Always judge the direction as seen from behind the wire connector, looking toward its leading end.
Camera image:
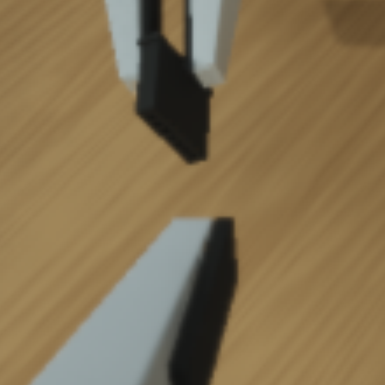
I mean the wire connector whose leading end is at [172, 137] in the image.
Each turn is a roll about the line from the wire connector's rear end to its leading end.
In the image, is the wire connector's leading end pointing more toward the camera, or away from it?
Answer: toward
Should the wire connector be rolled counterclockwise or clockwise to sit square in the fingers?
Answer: counterclockwise
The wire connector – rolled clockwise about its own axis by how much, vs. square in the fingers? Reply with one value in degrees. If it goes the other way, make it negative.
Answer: +13
